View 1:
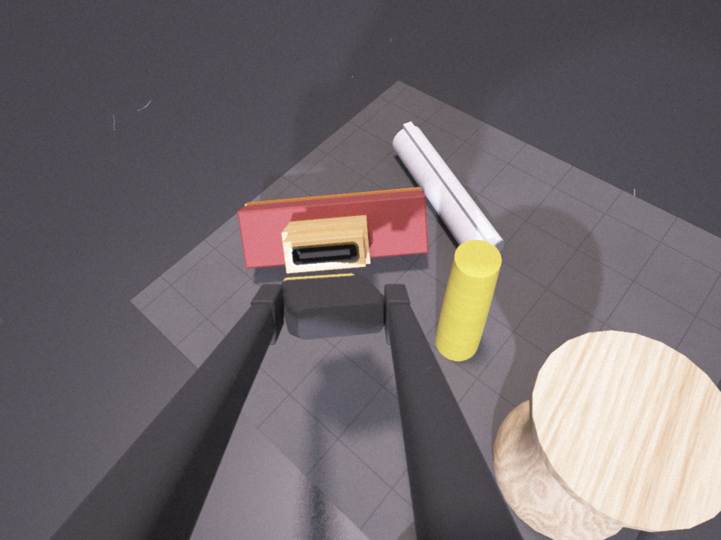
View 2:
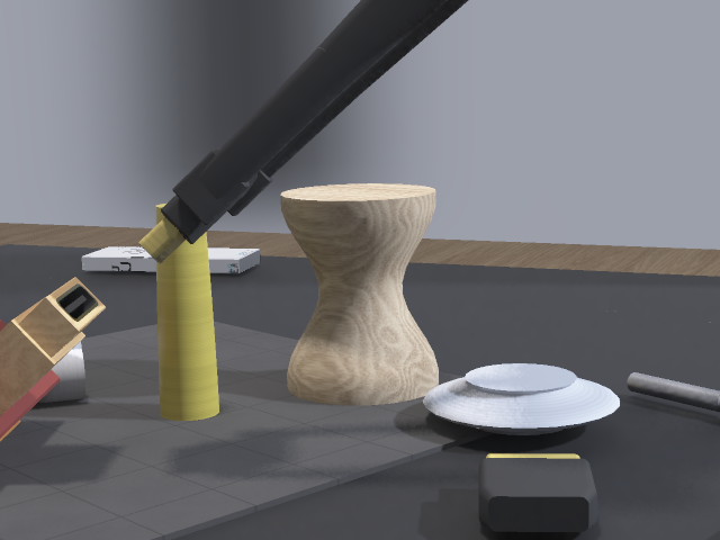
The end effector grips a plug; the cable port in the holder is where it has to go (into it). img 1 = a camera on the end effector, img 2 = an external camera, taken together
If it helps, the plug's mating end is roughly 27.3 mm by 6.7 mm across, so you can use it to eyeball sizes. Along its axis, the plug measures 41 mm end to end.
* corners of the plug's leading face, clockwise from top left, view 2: [137, 242], [145, 249], [160, 264], [153, 258]
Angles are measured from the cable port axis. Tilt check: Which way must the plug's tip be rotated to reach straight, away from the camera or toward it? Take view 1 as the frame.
The tip must be rotated 5° toward the camera.
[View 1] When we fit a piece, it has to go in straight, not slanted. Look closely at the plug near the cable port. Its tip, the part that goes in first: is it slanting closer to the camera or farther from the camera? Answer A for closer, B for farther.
B
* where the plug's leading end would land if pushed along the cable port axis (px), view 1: [324, 265]
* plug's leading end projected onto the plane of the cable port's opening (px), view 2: [88, 313]
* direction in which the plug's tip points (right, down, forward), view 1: [-0.24, -0.25, 0.94]
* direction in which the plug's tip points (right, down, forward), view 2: [-0.71, 0.70, -0.10]
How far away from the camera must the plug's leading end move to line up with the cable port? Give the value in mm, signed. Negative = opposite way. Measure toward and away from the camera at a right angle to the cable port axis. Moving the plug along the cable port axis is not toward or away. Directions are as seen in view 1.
-4.4
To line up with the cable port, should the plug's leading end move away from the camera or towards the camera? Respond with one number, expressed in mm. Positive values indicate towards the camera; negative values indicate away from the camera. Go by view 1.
4.4
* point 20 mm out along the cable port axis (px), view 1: [320, 267]
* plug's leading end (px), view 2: [149, 254]
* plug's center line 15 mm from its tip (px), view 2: [185, 219]
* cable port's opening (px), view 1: [324, 254]
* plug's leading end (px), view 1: [319, 283]
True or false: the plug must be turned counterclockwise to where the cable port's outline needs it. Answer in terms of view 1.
True
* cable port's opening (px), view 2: [77, 302]
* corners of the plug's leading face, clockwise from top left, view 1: [283, 277], [354, 273], [354, 289], [283, 294]
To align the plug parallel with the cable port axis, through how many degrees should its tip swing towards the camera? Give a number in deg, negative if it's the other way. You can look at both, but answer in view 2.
-14
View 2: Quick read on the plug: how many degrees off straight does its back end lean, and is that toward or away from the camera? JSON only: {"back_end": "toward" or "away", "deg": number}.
{"back_end": "away", "deg": 14}
